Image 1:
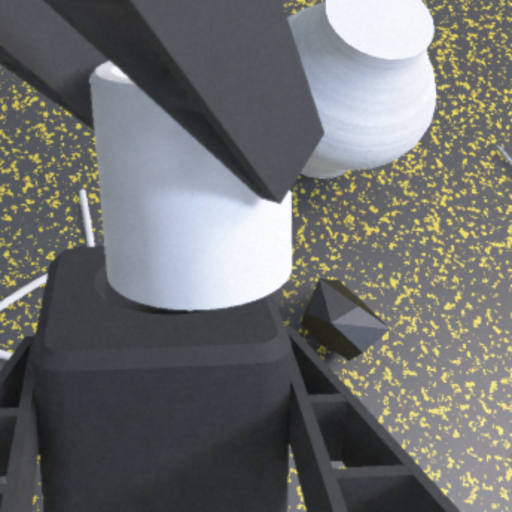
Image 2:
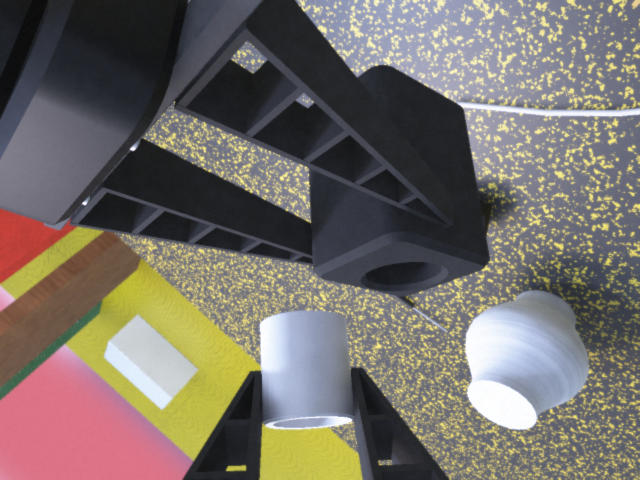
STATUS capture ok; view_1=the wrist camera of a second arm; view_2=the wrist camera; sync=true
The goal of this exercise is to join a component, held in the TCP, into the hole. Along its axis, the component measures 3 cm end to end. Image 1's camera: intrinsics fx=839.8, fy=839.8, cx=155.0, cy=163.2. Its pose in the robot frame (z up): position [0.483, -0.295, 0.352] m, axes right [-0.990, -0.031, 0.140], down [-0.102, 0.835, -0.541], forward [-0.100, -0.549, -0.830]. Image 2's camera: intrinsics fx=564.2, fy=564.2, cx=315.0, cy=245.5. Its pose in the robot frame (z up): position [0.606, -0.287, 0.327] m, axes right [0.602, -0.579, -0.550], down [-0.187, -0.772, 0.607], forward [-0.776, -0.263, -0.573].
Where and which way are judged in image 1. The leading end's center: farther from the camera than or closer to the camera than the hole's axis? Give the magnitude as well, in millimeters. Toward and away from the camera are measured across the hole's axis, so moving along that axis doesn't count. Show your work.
Image 1: leading end at (198, 266), hole at (172, 278)
Image 2: leading end at (303, 323), hole at (404, 277)
Let g be the gap along the axis, d the offset away from image 1's camera, and s the offset to the right in image 1
s ≈ 4.5 mm
In image 1 it looks 1.6 mm out along the axis: 0.91 g + 0.42 d - 0.01 s = 1.6
In image 2 it looks -32.4 mm across the axis (right is positive): 0.61 d - 0.79 s = -32.4
Solving: g = 23.6 mm, d = -47.3 mm
Final answer: Closer, 47.3 mm
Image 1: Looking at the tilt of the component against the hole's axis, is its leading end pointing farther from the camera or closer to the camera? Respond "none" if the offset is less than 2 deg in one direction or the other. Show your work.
If it were straight, the component would be seen about 66° from end-on
It's seen about 65° from end-on
Its rear end leans 66 - 65 = 1° closer to the camera, so its leading end points farther from the camera
Final answer: none
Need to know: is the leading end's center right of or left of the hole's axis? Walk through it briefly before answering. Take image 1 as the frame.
Leading end at (198, 266), hole at (172, 278)
Gap along the axis ≈ 23.6 mm
Pushed straight in, it lands at (200, 408)
Its miss has a component of 24.7 px right
Scale that way ≈ 5.52 px/mm
Offset = 24.7 / 5.52 = 4.5 mm
Final answer: Right
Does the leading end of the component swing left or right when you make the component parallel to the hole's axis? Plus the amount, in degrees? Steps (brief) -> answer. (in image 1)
Leading end at (198, 266)
10 mm back along its center line: (195, 202)
If it were straight, that would be at (197, 202)
The difference has a component of 2.5 px left
At about 7.04 px/mm, that's 2.5 / 7.04 = 0.4 mm
Its rear end leans asin(0.4 / 10) = 2° that way, so its leading end points right
Final answer: Left, 2 deg
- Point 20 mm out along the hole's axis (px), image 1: (170, 187)
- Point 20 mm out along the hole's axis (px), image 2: (409, 329)
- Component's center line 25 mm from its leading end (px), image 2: (308, 405)
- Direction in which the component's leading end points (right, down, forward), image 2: [-0.06, -0.91, 0.41]
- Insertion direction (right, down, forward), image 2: [-0.04, -0.92, 0.38]
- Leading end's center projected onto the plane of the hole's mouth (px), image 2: (300, 253)
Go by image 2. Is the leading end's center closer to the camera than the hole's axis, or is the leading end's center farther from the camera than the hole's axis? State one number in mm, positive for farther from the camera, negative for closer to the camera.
-32.0
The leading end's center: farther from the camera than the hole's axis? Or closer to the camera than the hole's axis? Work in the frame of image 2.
Closer
